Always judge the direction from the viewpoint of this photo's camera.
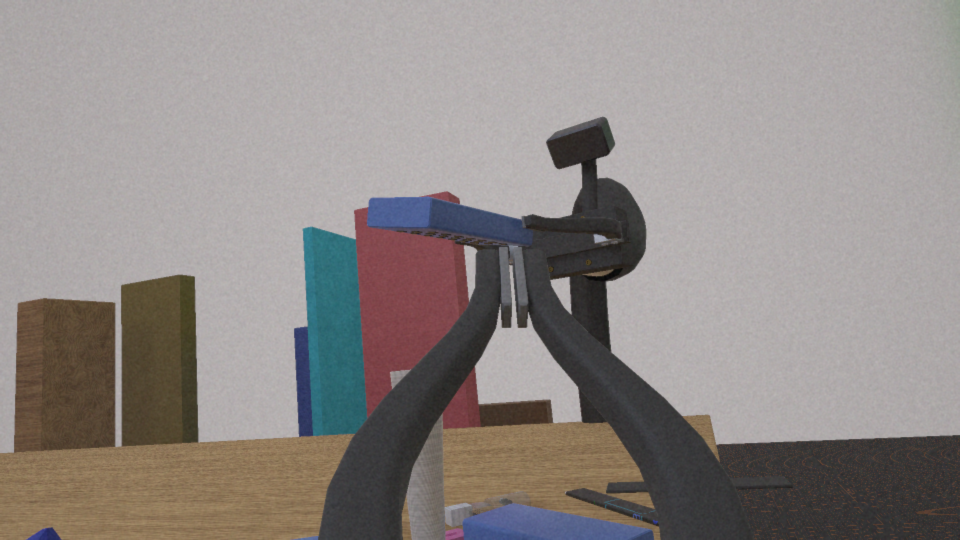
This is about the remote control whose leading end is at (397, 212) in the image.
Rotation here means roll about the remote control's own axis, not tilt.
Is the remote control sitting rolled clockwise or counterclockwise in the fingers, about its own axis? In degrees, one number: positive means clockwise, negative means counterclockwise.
13
